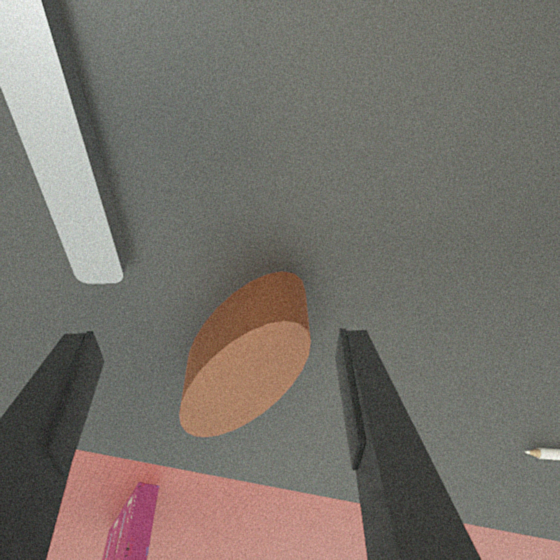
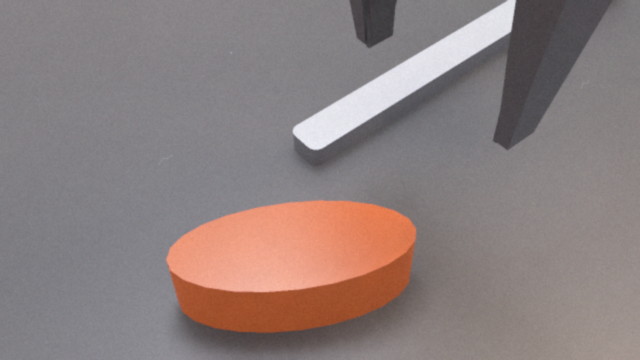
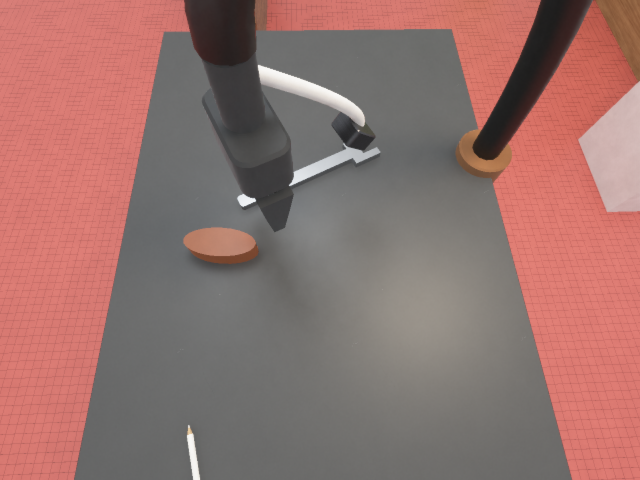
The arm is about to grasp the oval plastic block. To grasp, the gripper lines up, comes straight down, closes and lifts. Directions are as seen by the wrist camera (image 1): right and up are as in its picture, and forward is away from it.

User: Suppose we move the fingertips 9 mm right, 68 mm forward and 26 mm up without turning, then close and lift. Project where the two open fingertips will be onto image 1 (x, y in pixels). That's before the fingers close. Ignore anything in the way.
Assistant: (177, 266) and (338, 265)

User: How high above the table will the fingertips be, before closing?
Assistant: 7 mm

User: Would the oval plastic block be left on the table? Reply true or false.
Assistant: true
